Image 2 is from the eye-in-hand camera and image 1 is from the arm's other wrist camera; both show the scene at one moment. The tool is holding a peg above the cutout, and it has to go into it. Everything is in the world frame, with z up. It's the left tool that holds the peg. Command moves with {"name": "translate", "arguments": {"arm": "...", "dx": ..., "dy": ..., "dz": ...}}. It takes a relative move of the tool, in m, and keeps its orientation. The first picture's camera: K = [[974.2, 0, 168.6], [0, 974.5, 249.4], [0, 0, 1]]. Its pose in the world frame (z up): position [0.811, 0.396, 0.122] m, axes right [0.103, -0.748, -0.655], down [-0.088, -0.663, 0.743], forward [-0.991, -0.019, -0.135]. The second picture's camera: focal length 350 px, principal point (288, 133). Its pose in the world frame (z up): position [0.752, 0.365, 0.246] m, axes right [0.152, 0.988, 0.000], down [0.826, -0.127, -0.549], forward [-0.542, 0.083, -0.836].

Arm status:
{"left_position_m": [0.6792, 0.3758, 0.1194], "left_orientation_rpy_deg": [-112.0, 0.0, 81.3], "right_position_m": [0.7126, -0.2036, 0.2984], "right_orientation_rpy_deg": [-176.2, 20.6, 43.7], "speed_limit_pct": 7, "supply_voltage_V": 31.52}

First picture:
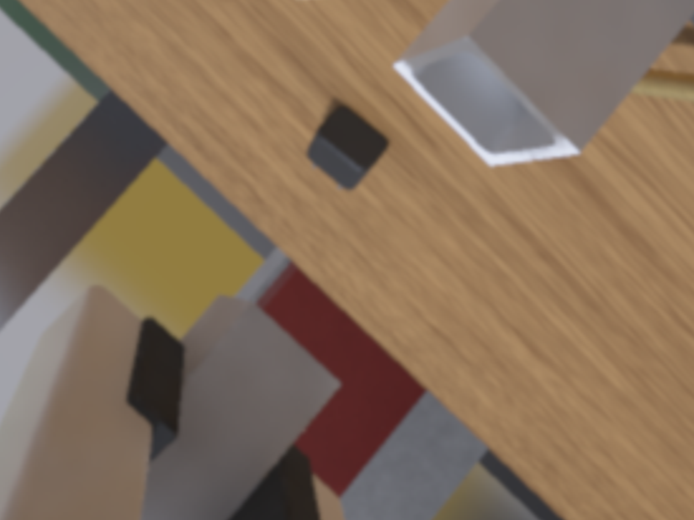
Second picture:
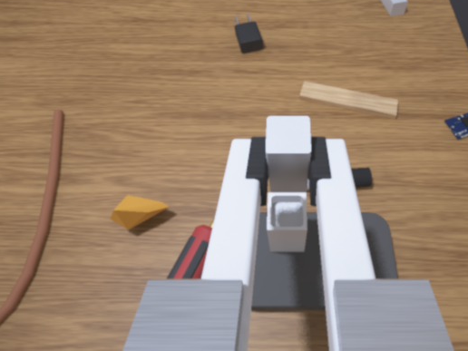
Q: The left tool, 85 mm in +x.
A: {"name": "translate", "arguments": {"arm": "left", "dx": 0.0850, "dy": 0.0000, "dz": 0.0000}}
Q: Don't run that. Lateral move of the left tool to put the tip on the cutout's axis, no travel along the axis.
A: {"name": "translate", "arguments": {"arm": "left", "dx": -0.0001, "dy": -0.0008, "dz": 0.0000}}
